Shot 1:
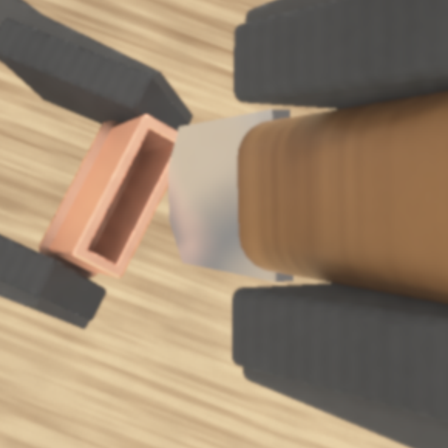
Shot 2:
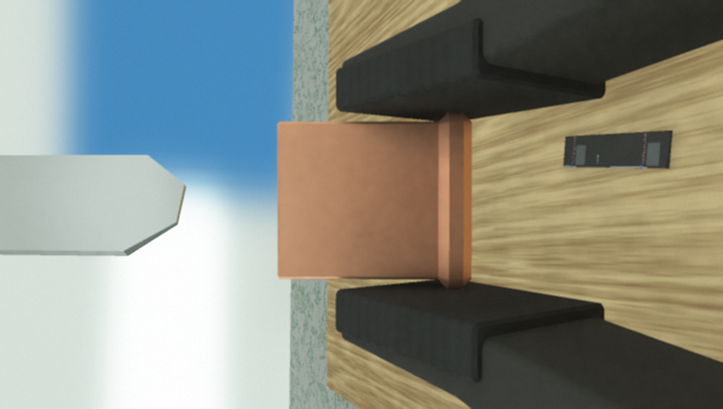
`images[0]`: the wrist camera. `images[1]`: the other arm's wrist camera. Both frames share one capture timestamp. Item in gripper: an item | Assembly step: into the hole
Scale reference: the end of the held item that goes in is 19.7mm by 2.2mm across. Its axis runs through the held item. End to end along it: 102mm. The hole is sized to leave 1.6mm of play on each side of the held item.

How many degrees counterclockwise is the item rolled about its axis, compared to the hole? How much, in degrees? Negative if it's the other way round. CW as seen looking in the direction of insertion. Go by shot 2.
29

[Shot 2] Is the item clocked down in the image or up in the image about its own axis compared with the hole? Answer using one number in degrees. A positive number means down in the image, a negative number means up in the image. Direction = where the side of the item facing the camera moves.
-29

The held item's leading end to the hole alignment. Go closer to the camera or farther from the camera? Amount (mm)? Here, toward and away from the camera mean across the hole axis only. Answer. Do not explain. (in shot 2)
1.8 mm closer

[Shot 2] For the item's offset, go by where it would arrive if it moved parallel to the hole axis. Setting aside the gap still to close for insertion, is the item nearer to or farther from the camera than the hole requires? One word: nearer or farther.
farther

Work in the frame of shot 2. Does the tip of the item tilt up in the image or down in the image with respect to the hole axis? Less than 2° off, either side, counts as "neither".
neither

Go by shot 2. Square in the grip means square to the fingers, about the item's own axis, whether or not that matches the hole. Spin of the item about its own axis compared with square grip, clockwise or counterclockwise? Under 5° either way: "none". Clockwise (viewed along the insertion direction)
none

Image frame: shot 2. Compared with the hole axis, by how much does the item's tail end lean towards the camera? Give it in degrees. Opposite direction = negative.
-3

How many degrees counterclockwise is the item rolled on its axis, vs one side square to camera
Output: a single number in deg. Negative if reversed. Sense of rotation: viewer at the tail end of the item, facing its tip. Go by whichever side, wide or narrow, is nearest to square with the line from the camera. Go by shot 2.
29

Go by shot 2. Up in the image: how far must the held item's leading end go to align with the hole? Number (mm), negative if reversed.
0.7
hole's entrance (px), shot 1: [133, 195]
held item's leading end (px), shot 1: [172, 194]
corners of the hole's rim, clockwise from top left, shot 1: [149, 128], [177, 143], [116, 264], [87, 249]
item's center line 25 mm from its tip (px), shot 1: [227, 195]
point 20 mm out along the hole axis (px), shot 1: [162, 193]
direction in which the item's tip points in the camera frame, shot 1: [-0.41, -0.01, 0.91]
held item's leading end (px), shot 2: [181, 204]
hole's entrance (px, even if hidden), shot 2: [281, 200]
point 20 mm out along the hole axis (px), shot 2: [169, 200]
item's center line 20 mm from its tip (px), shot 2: [74, 203]
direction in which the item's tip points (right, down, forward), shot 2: [1.00, 0.01, -0.07]
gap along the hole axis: 18.4 mm
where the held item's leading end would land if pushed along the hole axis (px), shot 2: [283, 204]
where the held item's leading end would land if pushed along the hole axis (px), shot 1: [144, 197]

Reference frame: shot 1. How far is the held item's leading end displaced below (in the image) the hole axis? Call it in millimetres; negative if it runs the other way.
0.2
